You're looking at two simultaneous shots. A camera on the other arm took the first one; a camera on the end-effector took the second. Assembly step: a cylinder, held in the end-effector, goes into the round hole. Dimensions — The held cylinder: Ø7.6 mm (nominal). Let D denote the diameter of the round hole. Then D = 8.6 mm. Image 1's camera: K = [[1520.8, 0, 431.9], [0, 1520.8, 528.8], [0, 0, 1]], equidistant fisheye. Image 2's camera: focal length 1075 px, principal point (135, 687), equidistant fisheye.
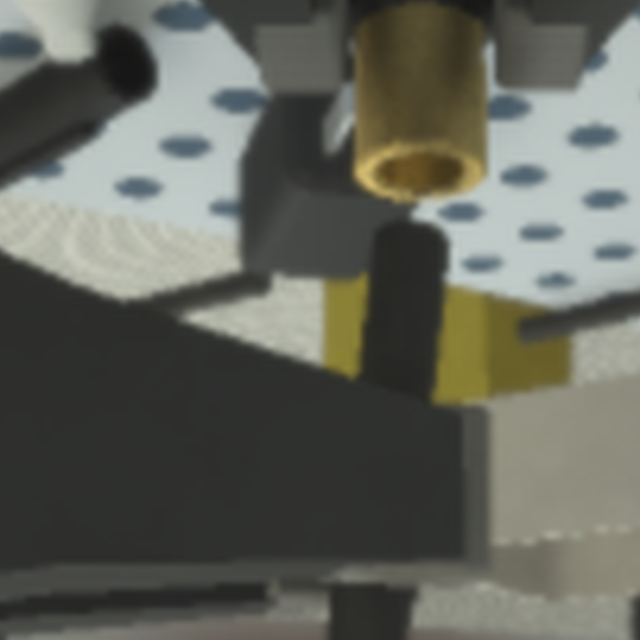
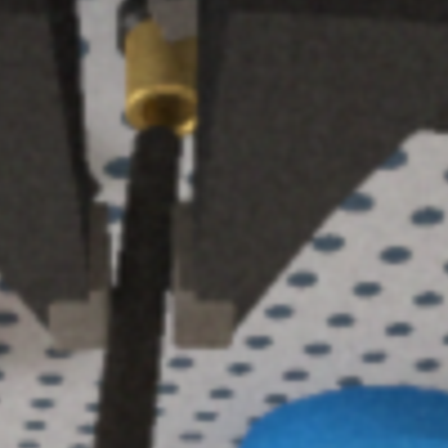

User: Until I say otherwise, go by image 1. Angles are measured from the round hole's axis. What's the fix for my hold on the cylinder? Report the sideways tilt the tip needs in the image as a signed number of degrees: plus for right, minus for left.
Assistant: -6°
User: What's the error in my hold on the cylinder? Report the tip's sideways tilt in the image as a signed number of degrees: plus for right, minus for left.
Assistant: 6°
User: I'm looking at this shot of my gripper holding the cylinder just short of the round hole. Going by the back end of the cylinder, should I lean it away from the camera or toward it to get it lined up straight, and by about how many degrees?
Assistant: Toward the camera, 4°
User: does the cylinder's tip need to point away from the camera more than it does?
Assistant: yes
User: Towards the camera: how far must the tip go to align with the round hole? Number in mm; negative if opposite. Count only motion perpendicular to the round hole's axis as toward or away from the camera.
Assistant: +1.3
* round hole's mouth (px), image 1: (421, 174)
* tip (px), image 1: (413, 229)
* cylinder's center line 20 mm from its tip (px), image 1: (390, 431)
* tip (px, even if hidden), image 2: (158, 138)
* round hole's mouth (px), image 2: (168, 114)
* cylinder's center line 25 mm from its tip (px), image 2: (143, 266)
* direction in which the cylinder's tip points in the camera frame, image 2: [0.09, -0.96, 0.27]
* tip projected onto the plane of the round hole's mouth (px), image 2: (158, 113)
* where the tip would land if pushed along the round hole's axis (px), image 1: (413, 180)
